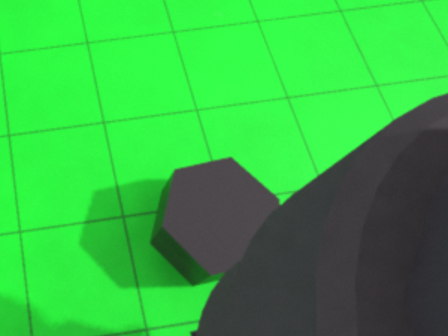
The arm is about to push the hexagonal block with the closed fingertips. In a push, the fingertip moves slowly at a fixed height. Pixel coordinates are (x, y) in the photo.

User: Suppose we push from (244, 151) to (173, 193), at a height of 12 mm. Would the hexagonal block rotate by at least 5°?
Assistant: Yes.
